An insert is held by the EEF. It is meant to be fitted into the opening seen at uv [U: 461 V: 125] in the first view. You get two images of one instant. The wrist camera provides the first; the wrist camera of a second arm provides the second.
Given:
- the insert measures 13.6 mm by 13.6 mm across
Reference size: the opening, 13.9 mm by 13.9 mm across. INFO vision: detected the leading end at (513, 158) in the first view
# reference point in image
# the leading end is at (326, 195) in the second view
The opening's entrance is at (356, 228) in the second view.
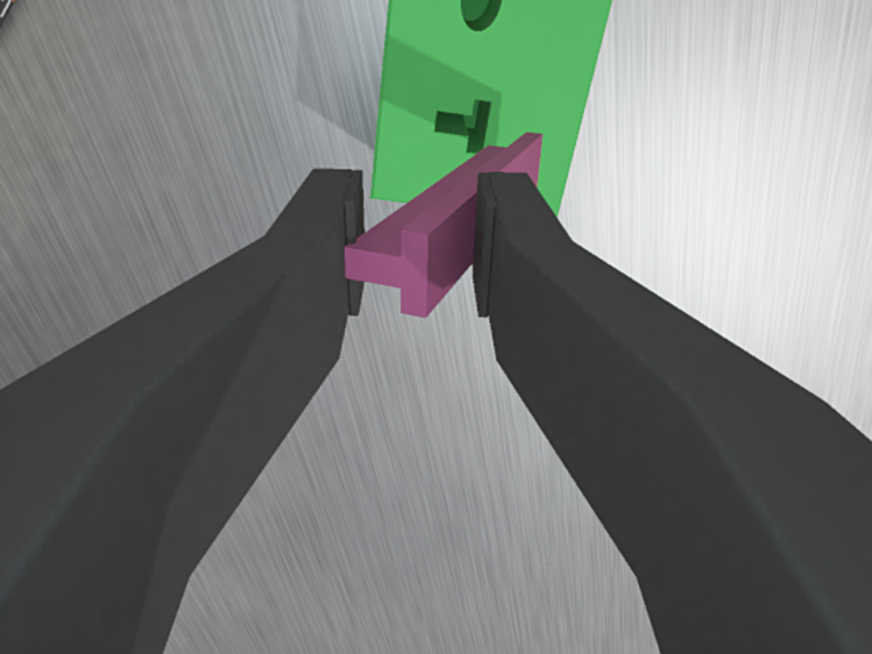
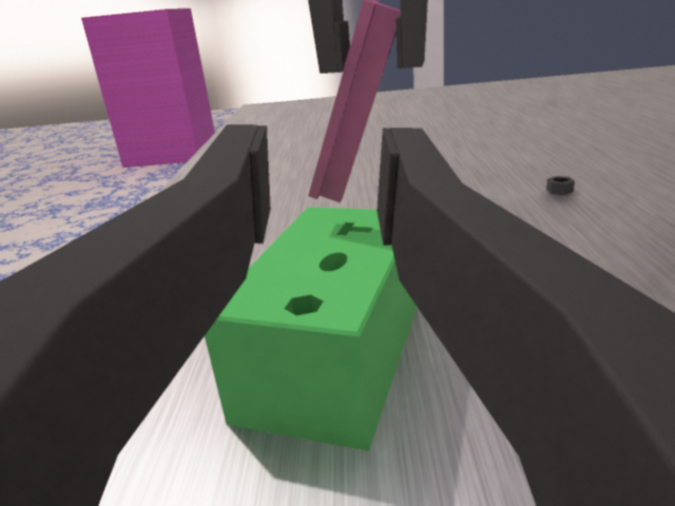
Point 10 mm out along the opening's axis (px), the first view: (463, 134)
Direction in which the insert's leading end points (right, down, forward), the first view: [0.35, -0.44, 0.82]
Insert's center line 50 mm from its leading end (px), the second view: (361, 81)
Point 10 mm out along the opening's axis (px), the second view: (354, 207)
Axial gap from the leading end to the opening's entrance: 14 mm
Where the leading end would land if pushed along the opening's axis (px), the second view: (329, 224)
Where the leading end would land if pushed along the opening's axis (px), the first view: (507, 144)
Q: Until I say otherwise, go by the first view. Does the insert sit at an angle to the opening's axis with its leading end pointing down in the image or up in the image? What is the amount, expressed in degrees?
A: Down, 2 deg
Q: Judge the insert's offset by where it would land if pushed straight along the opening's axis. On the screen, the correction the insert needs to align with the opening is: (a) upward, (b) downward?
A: (a) upward
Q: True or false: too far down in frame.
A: True
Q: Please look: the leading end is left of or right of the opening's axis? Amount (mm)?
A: Right, 13 mm
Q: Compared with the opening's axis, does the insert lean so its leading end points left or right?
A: Right
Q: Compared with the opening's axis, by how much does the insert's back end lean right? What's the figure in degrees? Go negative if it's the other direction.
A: -22
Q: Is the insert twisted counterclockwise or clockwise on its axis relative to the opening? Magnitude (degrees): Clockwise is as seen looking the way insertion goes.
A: Counterclockwise, 7 deg
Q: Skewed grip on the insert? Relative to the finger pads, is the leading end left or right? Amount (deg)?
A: Right, 22 deg
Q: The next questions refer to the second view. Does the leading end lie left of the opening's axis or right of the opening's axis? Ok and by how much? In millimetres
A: Left, 11 mm
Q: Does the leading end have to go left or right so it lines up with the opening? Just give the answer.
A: Right
